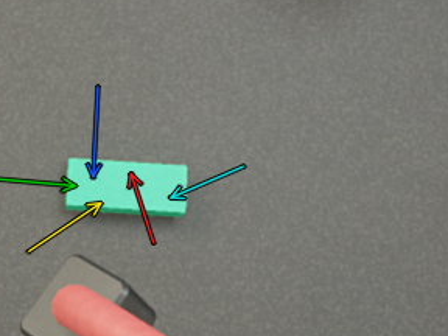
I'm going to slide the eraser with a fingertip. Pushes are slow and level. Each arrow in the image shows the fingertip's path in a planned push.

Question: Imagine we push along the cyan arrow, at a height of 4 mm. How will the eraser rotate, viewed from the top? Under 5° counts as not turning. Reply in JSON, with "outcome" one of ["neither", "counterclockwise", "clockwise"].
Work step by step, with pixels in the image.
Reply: The push goes from (243, 166) to (170, 197).
In the image, it goes mostly left.
The center of mass is at (125, 188).
The push's line passes below the center of mass.
Pushing left, below the center of mass, turns it clockwise.
Answer: {"outcome": "clockwise"}
